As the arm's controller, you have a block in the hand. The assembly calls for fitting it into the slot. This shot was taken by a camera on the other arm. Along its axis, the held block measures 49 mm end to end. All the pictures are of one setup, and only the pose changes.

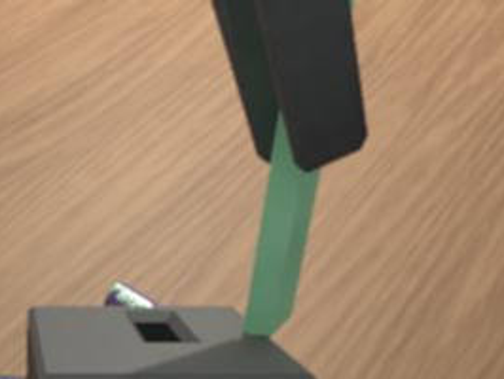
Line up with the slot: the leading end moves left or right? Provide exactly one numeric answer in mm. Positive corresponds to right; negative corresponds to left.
-17.0
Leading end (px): (267, 325)

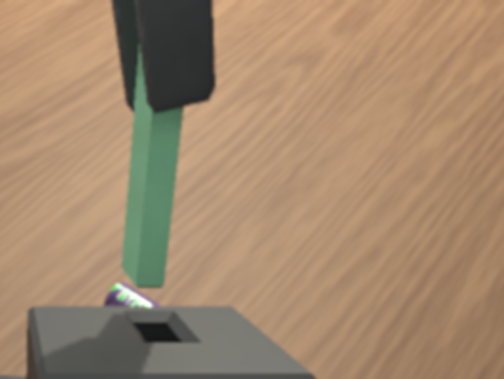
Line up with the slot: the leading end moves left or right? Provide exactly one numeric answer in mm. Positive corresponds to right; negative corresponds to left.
3.8
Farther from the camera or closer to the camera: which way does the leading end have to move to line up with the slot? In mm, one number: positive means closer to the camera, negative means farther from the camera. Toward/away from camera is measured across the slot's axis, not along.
4.2
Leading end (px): (141, 278)

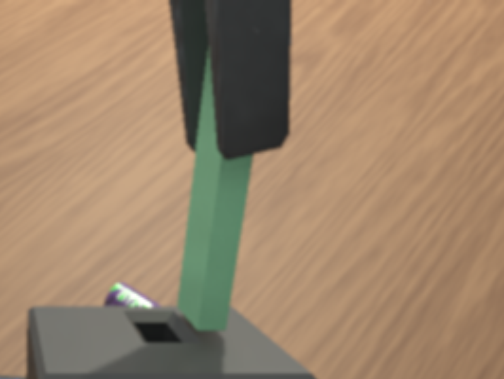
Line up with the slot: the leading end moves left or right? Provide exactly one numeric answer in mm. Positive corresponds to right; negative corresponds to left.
-6.3
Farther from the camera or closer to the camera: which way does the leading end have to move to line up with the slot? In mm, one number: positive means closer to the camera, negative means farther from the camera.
1.9
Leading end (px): (199, 319)

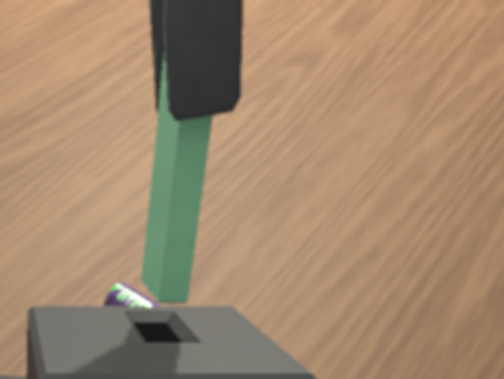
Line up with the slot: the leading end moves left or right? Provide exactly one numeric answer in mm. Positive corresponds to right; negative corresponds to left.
0.1
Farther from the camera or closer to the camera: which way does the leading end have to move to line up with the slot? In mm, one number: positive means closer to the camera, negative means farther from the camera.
-0.2
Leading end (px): (162, 292)
